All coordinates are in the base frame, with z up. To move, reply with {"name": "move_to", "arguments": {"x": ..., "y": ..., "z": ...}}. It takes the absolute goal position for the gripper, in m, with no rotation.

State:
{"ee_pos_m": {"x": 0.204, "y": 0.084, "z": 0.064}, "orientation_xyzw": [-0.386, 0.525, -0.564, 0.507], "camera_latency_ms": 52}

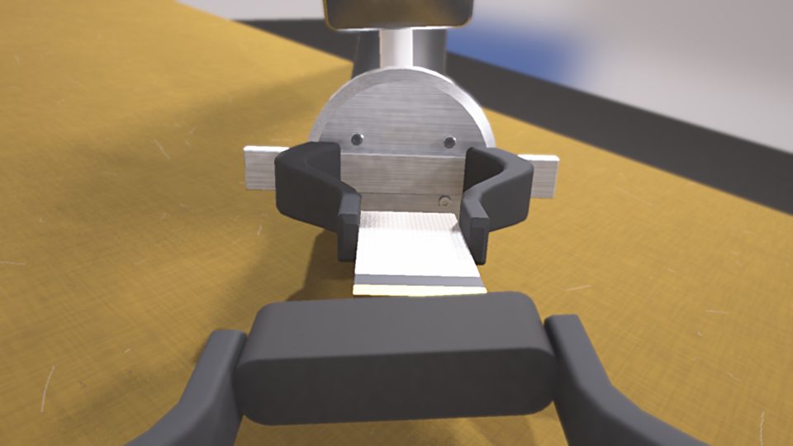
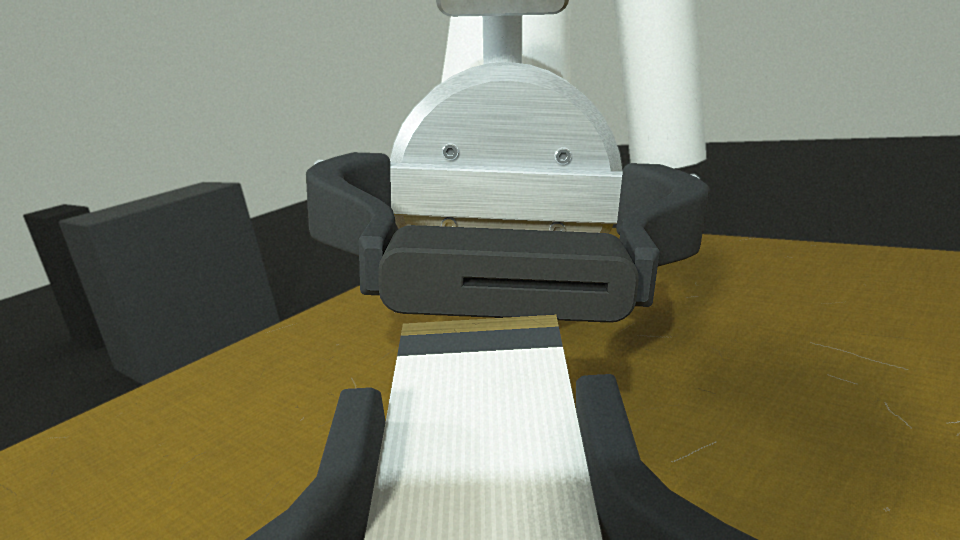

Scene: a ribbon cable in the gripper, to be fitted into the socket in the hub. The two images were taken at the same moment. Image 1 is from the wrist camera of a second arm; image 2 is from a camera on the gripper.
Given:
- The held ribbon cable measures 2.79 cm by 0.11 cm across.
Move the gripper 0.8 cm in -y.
{"name": "move_to", "arguments": {"x": 0.204, "y": 0.076, "z": 0.064}}
